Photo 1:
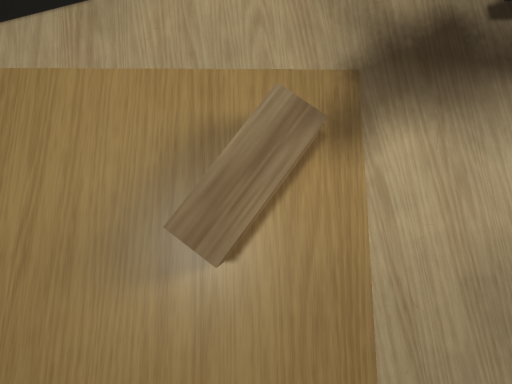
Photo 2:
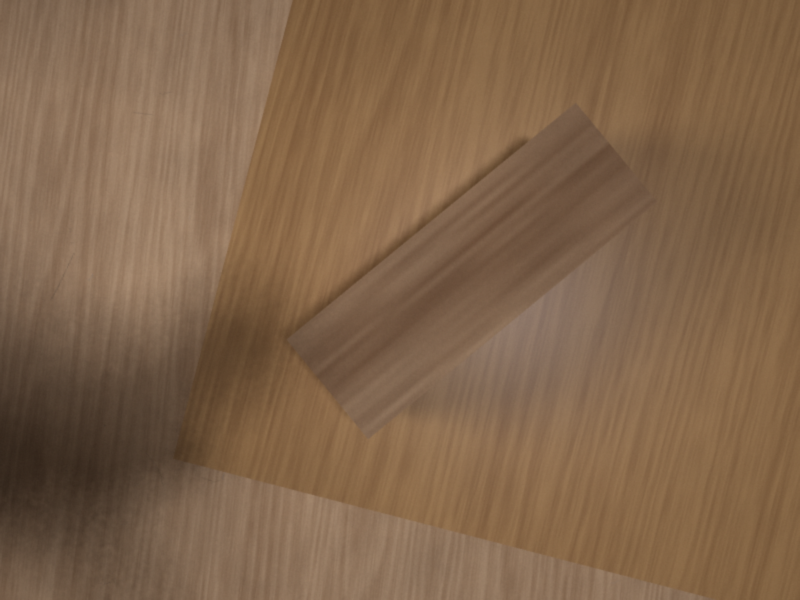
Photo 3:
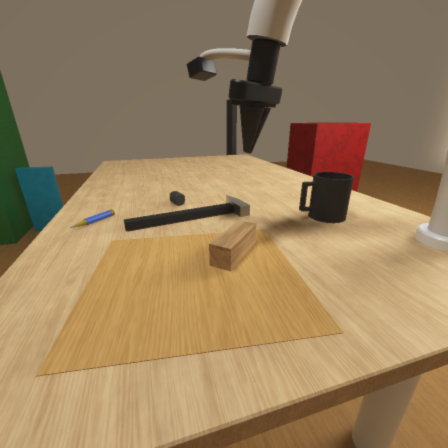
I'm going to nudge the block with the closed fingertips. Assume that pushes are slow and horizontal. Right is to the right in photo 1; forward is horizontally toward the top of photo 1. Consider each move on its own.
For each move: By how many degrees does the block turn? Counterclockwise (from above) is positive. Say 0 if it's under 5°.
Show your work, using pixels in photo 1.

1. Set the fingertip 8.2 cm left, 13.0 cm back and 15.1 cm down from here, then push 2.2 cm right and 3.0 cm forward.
Center of mass: (248, 177)
Path: (175, 277) to (211, 230)
The line of the push goes through the center of mass.
That leaves almost no lever to turn it.
Answer: 0

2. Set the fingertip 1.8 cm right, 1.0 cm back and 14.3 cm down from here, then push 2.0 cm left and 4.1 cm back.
Center of mass: (248, 177)
Path: (327, 95) to (299, 154)
Looking along the push, its line passes 2.3 cm left of the center of mass.
Pushing on the left turns it clockwise.
Answer: -15

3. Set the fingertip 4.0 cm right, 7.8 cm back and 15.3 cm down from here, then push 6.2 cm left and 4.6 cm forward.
Center of mass: (248, 177)
Path: (360, 197) to (267, 132)
Looking along the push, its line passes 3.6 cm right of the center of mass.
Pushing on the right turns it counterclockwise.
Answer: 32

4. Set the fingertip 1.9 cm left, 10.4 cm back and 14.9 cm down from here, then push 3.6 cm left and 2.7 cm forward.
Center of mass: (248, 177)
Path: (273, 236) to (218, 195)
Looking along the push, its line passes 2.0 cm left of the center of mass.
Pushing on the left turns it clockwise.
Answer: -34

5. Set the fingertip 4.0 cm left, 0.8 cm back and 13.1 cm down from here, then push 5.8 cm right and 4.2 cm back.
Center of mass: (248, 177)
Path: (241, 85) to (334, 149)
Looking along the push, its line passes 4.4 cm left of the center of mass.
Pushing on the left turns it clockwise.
Answer: -48

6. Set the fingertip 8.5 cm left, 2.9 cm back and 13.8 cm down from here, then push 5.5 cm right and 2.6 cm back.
Center of mass: (248, 177)
Path: (172, 119) to (256, 157)
Looking along the push, its line passes 1.3 cm left of the center of mass.
Pushing on the left turns it clockwise.
Answer: -24
